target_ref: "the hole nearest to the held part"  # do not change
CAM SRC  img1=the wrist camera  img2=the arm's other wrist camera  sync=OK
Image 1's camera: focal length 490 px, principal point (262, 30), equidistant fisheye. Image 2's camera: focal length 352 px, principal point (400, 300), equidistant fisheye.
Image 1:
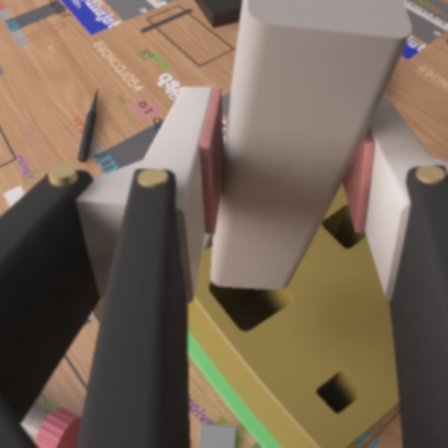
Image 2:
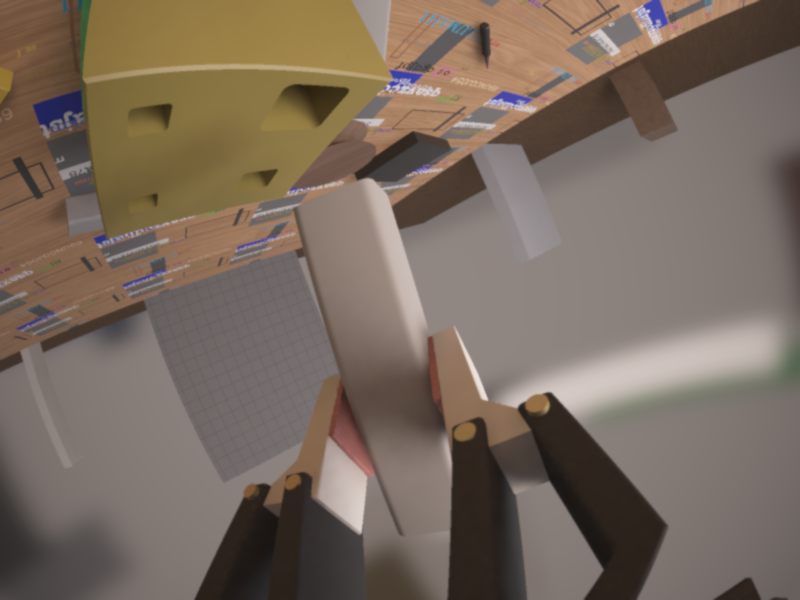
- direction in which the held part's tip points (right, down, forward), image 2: [-0.29, -0.96, 0.00]
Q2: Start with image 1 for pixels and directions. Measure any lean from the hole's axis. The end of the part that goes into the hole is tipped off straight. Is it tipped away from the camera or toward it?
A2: away
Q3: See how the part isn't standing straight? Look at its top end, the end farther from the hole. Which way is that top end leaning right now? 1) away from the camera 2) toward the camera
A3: 2
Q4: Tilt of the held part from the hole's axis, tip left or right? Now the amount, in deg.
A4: 5° left
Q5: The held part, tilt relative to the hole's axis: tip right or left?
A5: left
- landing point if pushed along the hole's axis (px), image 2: (306, 106)
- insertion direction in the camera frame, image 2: [-0.37, -0.93, -0.04]
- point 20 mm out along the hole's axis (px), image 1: (252, 273)
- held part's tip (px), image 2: (342, 202)
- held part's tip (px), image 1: (251, 252)
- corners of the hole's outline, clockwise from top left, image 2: (286, 83), (353, 88), (317, 128), (257, 131)
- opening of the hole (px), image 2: (304, 108)
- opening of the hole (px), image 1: (250, 293)
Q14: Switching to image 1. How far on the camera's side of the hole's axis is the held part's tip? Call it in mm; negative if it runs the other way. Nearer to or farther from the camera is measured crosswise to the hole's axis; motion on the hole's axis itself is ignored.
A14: 0.8
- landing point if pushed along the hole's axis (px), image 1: (247, 294)
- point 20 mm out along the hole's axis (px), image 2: (321, 155)
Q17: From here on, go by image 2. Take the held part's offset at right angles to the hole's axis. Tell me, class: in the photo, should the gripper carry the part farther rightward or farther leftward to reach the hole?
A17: It should carry it farther leftward.
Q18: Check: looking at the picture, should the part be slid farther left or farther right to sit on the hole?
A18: Farther left
